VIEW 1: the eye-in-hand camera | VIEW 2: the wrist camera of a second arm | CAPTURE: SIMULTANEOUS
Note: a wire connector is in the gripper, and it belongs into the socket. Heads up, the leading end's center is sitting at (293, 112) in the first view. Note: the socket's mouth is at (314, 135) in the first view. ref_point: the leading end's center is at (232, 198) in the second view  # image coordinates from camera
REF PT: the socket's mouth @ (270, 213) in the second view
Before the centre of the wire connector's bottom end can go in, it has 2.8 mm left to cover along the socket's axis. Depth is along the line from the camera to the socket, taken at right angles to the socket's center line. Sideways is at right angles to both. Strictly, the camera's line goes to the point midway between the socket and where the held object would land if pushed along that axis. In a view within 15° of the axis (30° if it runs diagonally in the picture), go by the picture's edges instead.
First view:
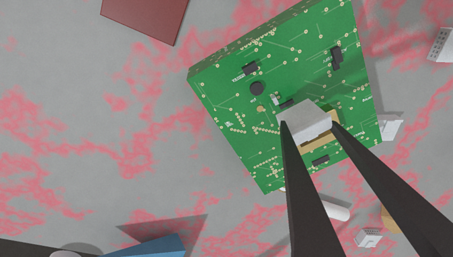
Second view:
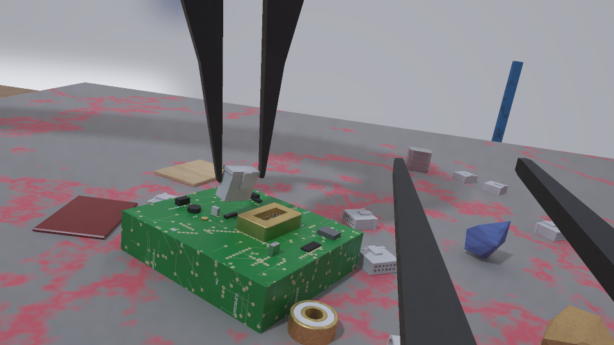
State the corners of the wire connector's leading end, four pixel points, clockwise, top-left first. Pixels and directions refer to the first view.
(275, 114), (307, 97), (310, 109), (278, 125)
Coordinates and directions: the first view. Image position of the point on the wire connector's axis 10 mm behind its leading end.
(303, 122)
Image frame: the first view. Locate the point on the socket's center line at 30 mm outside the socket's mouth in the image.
(342, 171)
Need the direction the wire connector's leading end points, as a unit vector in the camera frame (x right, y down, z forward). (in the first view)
[-0.28, -0.56, 0.78]
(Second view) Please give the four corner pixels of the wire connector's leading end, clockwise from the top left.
(215, 195), (240, 194), (249, 200), (224, 202)
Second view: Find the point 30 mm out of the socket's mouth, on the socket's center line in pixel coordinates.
(278, 157)
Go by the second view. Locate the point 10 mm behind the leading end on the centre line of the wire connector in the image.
(238, 180)
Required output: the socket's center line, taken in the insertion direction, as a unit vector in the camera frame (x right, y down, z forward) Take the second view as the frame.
[-0.14, 0.95, 0.28]
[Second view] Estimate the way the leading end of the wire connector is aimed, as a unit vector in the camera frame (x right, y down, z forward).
[-0.35, 0.90, 0.26]
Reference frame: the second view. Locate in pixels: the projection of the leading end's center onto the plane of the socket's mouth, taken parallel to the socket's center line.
(232, 203)
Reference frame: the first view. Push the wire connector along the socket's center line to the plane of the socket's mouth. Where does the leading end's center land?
(291, 109)
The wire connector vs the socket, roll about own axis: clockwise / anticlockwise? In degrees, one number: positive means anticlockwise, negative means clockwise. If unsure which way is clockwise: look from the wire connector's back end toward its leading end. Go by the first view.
-5
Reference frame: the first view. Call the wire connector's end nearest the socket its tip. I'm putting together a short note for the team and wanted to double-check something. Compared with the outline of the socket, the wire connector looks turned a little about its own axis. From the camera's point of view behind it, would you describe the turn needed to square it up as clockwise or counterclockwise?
Counterclockwise
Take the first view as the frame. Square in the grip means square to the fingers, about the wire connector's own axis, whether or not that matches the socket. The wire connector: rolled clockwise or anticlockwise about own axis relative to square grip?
Anticlockwise
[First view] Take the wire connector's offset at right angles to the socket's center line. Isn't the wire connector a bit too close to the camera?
Yes
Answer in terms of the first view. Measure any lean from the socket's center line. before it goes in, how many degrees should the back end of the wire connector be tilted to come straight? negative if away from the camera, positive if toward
+11°
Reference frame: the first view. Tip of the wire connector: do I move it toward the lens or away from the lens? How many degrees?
Away from the lens, 11°
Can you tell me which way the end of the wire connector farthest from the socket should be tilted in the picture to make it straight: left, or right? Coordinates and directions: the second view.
Left
